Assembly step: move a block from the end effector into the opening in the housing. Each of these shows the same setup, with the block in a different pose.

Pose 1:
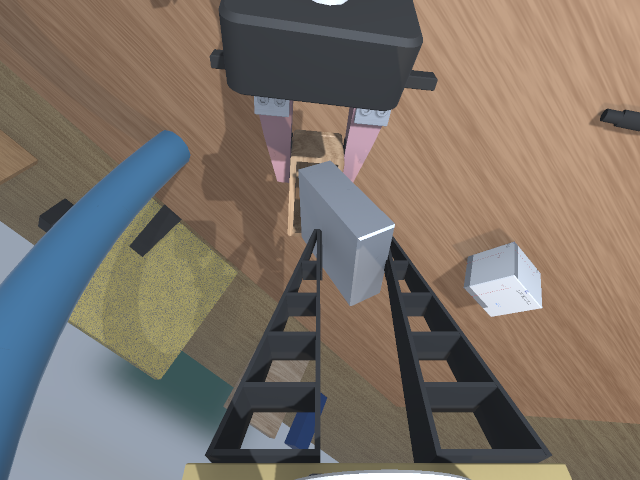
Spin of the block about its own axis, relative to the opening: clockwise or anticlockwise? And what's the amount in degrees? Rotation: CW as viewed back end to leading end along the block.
Anticlockwise, 6°
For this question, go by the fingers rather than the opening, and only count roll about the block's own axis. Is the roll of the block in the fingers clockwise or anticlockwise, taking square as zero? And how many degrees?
0°

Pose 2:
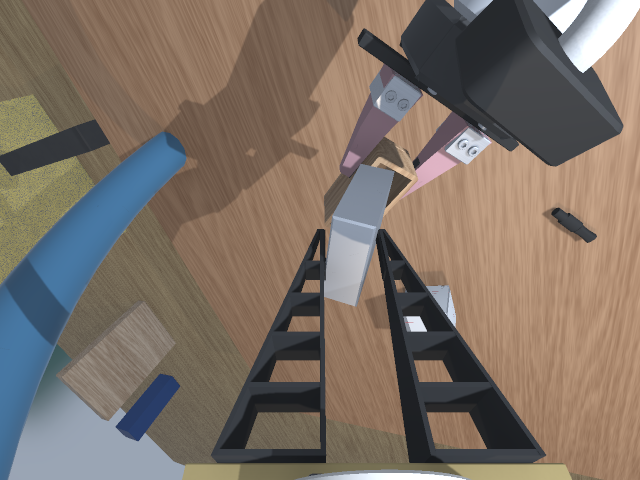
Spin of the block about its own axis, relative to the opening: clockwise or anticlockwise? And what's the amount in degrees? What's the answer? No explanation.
Anticlockwise, 26°
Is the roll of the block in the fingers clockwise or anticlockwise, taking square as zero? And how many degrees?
Clockwise, 6°

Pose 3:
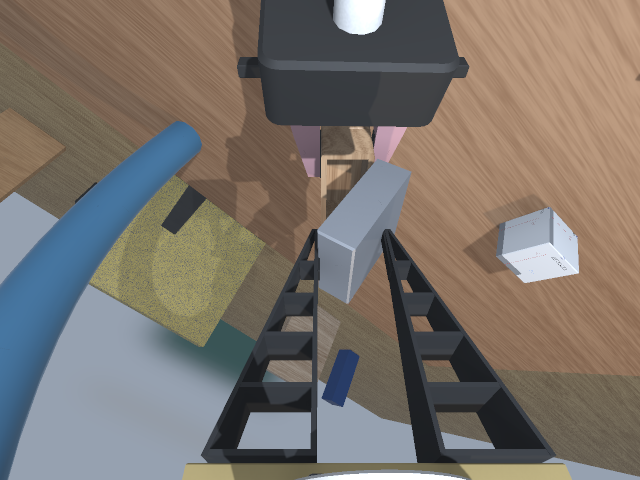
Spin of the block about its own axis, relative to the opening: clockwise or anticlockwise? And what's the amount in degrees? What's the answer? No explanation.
0°
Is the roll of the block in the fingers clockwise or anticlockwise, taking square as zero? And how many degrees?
Anticlockwise, 1°

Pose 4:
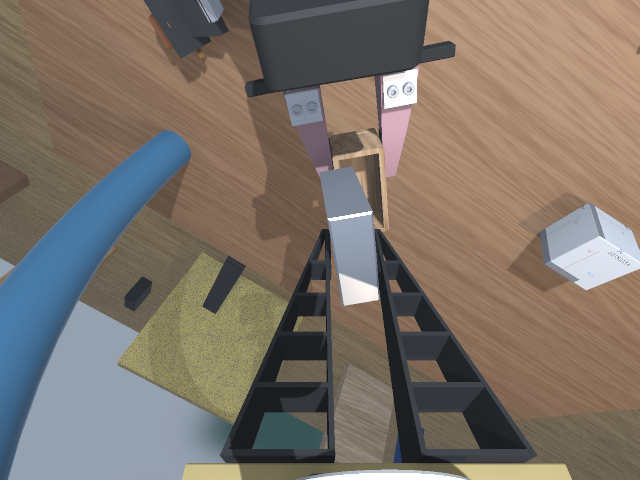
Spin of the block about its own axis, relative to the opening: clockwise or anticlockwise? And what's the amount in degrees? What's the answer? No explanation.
Clockwise, 1°
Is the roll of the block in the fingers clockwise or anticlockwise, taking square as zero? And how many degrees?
Anticlockwise, 9°

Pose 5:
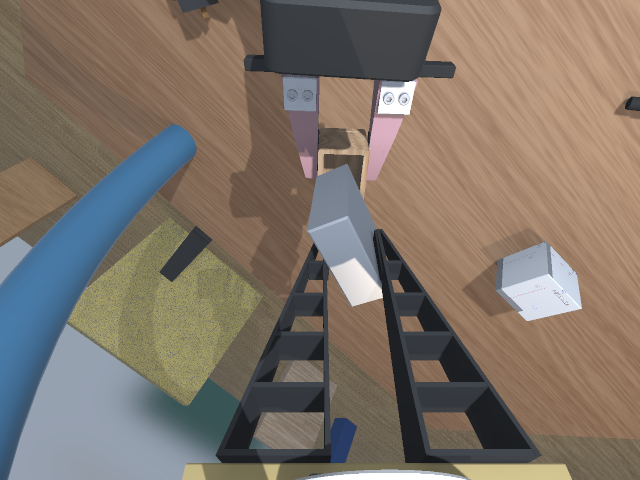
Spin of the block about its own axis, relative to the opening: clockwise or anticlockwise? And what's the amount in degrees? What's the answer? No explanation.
Anticlockwise, 27°
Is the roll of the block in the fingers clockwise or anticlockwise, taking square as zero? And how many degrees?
Anticlockwise, 26°

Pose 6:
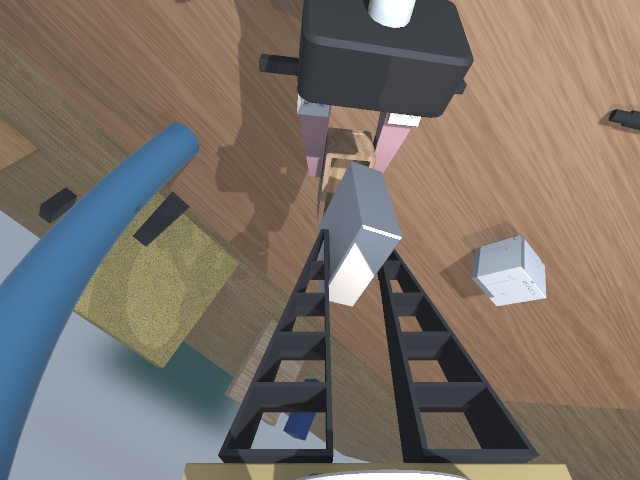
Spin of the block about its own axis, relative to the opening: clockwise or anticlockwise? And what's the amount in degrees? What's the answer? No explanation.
Clockwise, 15°
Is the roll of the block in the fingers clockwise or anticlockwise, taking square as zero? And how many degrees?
Clockwise, 21°
